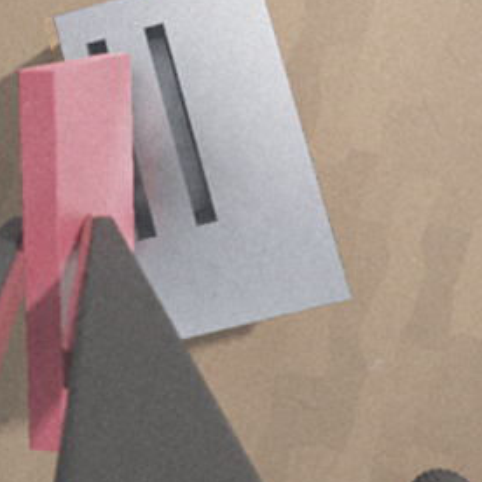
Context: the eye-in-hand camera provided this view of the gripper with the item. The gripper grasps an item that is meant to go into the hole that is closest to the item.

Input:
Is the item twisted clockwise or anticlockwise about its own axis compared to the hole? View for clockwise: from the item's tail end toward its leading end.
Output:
Clockwise

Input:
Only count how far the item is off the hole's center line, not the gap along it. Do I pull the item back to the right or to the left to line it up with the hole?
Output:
left

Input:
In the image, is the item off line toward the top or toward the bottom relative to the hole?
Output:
Toward the bottom

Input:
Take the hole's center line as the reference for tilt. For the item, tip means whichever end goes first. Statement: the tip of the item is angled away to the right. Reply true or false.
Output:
true

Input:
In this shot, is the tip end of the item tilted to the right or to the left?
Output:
It's tilted to the right.

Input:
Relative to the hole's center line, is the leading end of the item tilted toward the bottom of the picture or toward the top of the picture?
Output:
Up

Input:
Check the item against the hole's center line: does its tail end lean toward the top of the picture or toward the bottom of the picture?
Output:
Down

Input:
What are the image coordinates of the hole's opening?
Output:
(120, 138)

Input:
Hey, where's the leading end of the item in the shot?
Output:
(122, 161)

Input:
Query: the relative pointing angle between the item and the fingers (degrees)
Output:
10 degrees

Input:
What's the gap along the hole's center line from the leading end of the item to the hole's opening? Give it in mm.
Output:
Unclear when looking along the axis: probably 0 to 14 mm. A look from the side would settle it.

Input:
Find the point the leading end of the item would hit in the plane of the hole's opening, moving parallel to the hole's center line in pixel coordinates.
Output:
(124, 159)

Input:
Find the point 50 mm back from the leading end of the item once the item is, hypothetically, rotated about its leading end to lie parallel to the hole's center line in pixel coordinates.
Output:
(101, 181)
